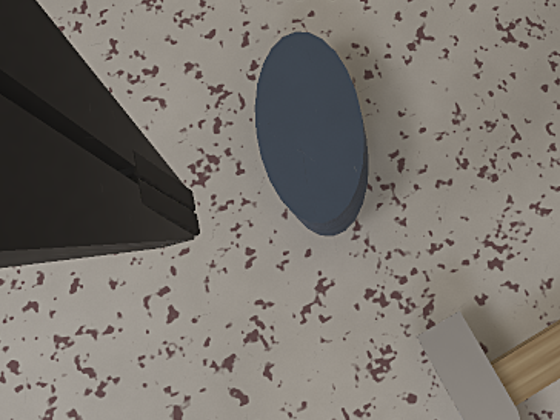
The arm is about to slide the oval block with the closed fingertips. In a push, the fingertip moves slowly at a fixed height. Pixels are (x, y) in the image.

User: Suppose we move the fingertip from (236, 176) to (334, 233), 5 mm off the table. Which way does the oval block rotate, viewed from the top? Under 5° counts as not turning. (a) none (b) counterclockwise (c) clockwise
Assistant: b
